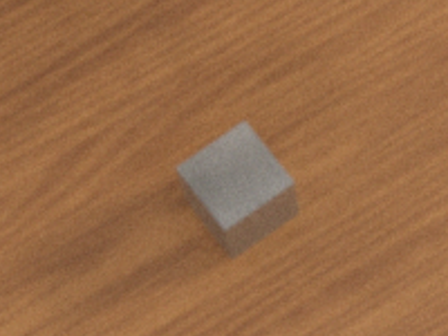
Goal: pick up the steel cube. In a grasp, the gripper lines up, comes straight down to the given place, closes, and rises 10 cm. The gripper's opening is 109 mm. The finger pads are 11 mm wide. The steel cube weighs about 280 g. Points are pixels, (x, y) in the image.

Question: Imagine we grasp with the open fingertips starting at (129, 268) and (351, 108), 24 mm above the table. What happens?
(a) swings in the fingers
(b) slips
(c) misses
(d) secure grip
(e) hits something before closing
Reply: d
